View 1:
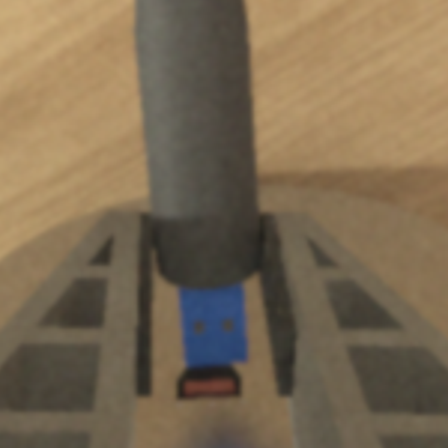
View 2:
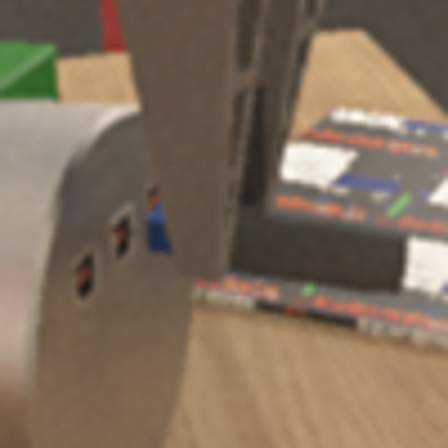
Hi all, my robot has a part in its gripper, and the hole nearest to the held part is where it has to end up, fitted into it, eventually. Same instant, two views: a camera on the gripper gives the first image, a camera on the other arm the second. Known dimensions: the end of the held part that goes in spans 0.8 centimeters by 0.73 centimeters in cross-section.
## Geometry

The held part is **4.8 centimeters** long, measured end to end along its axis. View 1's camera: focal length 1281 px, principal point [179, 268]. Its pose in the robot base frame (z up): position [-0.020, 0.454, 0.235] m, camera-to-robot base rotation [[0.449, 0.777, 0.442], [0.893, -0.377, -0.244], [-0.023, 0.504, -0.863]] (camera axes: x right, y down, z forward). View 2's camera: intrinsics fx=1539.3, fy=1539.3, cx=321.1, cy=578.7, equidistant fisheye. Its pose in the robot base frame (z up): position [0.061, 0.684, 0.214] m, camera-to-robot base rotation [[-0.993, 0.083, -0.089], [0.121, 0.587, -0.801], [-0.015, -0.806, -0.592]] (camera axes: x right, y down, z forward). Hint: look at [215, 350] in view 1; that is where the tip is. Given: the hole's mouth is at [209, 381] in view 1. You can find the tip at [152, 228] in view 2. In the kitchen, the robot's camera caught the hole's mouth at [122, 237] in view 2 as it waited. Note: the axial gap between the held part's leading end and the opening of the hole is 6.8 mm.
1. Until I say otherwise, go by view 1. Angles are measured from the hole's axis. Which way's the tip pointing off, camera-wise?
Toward the camera.

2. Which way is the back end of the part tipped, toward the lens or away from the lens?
Away from the lens
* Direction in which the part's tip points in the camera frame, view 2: [-0.96, -0.19, 0.19]
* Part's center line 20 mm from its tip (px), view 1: [204, 208]
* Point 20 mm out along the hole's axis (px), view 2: [221, 245]
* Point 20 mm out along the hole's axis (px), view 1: [199, 250]
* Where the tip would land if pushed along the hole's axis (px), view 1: [219, 394]
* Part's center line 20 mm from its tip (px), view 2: [253, 241]

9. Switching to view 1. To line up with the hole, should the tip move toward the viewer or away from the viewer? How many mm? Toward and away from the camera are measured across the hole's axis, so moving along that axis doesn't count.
3.1 mm away

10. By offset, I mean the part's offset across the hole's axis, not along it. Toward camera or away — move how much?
3.1 mm away from the camera.
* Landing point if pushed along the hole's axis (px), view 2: [118, 225]
